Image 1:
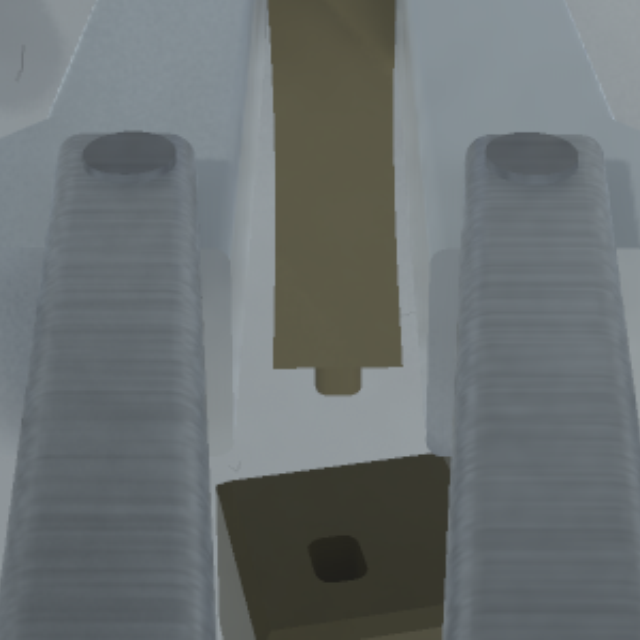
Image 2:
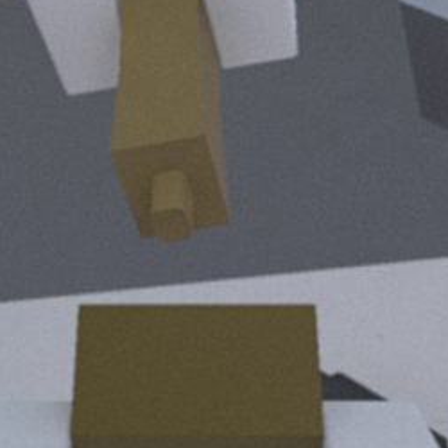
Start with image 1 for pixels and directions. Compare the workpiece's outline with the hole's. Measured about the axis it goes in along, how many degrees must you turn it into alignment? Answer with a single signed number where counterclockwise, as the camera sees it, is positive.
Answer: +12 degrees
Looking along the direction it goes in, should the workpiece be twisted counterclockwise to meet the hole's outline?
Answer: Yes.
